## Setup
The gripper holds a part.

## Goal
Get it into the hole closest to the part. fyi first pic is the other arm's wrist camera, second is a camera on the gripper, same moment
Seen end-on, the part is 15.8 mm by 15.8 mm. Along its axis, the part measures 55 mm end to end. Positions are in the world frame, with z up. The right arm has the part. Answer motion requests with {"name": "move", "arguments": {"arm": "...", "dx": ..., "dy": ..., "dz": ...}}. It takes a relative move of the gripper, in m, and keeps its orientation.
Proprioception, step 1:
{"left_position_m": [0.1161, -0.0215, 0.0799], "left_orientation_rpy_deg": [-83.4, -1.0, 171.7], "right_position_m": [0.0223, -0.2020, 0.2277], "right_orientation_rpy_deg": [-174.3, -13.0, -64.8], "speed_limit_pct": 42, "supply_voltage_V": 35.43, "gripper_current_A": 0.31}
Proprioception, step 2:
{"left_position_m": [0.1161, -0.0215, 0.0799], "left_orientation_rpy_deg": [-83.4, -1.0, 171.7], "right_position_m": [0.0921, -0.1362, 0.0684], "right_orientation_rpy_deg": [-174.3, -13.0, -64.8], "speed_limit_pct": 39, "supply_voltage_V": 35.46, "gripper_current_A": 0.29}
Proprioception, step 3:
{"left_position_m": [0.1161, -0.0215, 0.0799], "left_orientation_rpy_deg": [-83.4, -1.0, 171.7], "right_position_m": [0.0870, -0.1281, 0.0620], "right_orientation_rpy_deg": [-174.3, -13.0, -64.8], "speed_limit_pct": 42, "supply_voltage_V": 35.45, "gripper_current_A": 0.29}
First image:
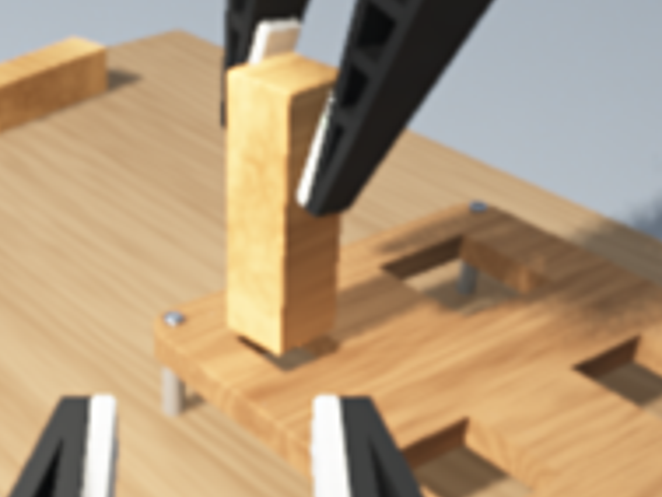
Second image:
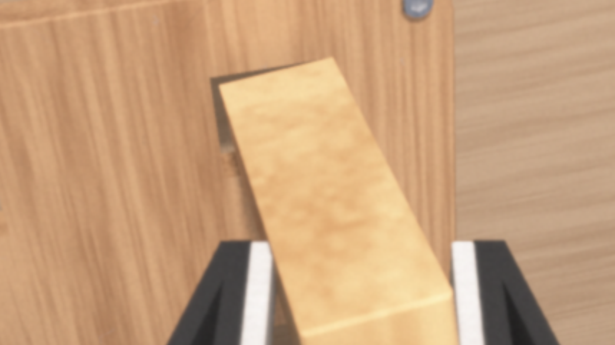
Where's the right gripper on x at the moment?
0.0870

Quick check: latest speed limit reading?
42%

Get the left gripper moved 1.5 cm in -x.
{"name": "move", "arguments": {"arm": "left", "dx": -0.0150, "dy": 0.0000, "dz": 0.0000}}
